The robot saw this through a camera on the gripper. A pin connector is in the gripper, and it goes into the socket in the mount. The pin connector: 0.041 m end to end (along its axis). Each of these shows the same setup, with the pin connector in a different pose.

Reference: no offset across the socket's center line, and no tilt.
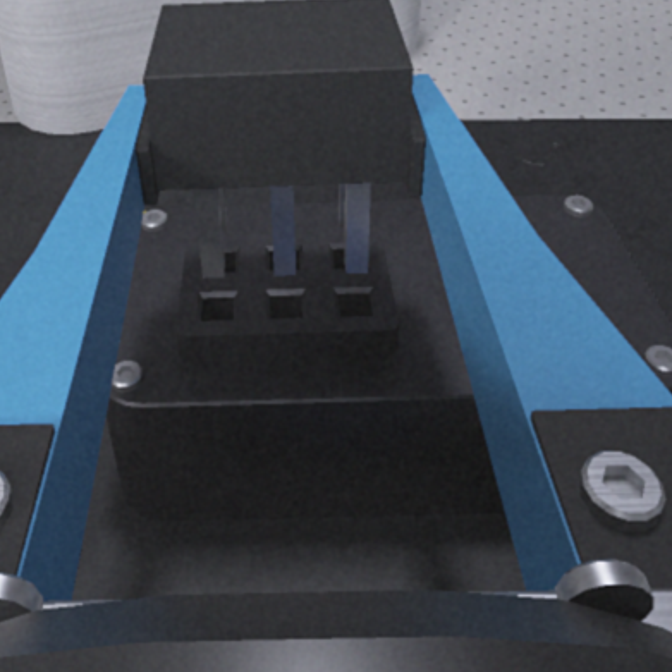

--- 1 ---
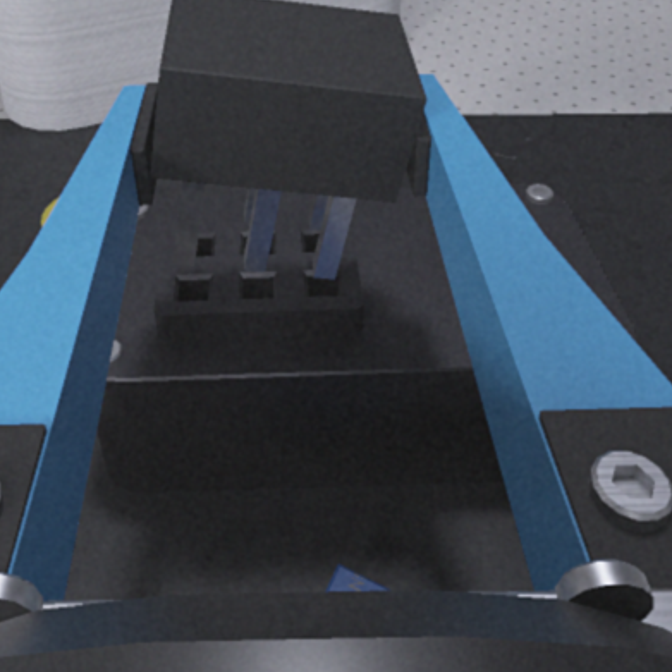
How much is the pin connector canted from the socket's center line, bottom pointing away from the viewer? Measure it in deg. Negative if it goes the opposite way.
4
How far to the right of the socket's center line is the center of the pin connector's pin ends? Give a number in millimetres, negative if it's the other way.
0
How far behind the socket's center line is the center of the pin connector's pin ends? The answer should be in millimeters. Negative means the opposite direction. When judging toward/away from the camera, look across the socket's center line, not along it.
-7
